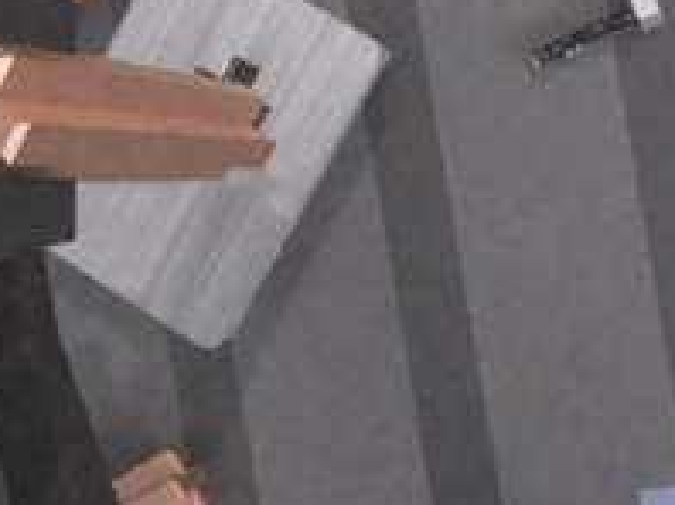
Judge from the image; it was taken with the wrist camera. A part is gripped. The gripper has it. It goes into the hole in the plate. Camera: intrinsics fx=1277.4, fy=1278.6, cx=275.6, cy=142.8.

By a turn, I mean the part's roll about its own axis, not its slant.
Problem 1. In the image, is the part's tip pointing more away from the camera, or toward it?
Away

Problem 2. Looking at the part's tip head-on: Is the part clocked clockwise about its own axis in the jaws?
No

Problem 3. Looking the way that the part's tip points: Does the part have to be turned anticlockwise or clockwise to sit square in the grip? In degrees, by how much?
Anticlockwise, 29 degrees
